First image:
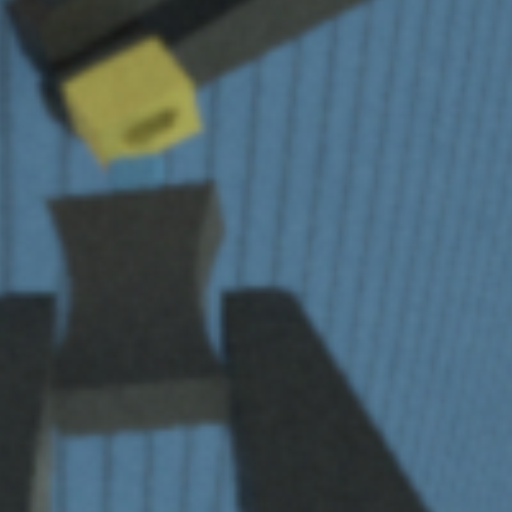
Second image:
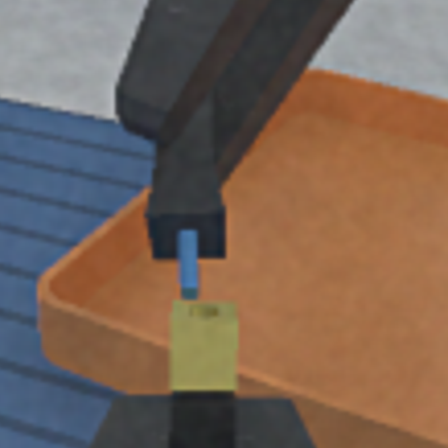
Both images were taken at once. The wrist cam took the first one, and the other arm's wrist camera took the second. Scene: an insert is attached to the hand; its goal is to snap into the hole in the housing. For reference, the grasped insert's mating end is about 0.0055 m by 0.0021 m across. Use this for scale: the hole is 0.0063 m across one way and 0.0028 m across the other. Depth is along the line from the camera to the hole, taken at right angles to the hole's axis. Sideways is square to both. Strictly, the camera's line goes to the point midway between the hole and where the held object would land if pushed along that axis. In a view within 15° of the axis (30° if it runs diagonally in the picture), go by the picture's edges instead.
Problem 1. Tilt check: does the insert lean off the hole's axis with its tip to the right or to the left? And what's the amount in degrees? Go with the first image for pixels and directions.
27.1° right
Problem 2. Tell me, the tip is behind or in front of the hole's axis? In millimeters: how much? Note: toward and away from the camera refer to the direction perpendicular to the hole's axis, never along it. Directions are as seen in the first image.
0.9 mm behind
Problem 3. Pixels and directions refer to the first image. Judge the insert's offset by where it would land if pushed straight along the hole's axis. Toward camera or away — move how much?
0.9 mm toward the camera.
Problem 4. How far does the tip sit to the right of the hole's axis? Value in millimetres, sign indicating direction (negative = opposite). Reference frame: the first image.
-3.0
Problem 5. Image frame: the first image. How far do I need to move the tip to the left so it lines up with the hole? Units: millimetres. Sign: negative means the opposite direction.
-3.0
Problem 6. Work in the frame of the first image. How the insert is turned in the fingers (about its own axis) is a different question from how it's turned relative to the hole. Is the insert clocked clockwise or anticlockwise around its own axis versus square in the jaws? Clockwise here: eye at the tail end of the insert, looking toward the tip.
anticlockwise
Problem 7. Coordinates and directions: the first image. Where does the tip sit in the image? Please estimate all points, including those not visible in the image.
x=135, y=161
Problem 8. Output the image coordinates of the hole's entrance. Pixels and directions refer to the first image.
x=150, y=129
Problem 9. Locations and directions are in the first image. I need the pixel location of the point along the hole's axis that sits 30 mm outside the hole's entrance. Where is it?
x=314, y=342
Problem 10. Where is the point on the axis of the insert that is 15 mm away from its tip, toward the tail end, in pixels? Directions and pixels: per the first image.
x=138, y=291
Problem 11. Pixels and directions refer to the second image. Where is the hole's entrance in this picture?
x=204, y=311
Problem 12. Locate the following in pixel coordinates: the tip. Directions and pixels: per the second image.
x=189, y=293
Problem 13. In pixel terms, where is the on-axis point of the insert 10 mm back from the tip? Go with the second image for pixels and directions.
x=186, y=208
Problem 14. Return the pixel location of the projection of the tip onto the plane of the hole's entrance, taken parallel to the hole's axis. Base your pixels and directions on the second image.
x=189, y=305
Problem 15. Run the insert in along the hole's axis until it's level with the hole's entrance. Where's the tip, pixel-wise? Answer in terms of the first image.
x=129, y=153
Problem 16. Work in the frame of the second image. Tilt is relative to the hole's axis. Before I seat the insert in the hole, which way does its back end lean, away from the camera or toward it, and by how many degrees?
Away from the camera, by 27.3 degrees.
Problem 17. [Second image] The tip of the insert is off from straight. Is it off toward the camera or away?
toward
